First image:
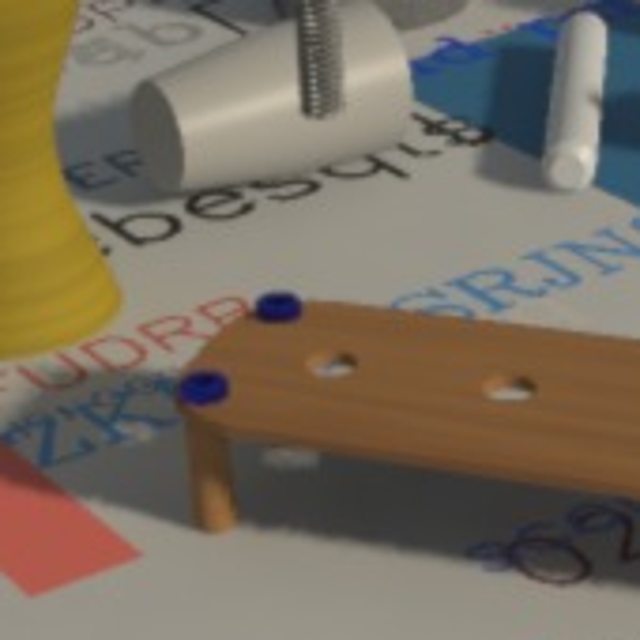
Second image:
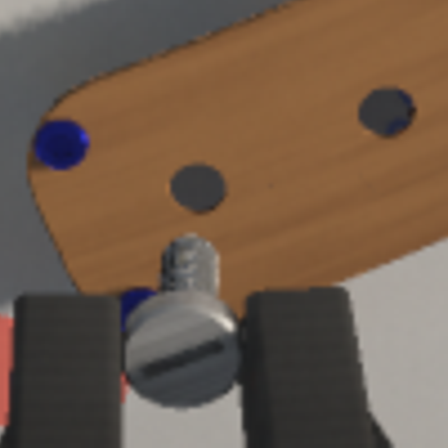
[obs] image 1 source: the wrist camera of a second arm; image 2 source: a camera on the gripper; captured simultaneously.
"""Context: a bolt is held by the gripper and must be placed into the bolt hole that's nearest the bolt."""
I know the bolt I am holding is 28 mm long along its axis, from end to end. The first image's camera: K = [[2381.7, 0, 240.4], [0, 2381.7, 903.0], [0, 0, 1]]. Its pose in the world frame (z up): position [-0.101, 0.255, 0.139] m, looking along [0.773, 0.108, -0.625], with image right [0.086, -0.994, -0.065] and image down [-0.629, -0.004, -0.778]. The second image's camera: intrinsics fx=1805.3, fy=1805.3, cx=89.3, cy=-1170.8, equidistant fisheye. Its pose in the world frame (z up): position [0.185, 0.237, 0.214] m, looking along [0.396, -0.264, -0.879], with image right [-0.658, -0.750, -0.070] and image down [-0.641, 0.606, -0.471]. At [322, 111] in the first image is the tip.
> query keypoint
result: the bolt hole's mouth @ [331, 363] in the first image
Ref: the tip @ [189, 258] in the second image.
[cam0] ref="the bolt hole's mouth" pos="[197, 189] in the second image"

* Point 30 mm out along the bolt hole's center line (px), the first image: [319, 102]
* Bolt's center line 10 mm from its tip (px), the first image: [317, 16]
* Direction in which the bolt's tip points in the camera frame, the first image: [0.07, 0.77, 0.63]
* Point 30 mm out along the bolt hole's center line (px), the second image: [192, 268]
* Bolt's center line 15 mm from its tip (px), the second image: [185, 309]
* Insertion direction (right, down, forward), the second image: [0.07, 0.47, 0.88]
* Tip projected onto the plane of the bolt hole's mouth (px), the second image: [194, 183]
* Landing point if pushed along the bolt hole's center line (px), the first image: [333, 360]
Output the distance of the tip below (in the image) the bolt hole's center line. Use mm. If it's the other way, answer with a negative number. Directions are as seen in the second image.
-1
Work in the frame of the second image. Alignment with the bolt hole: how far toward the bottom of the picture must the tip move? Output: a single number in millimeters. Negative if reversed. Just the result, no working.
+1
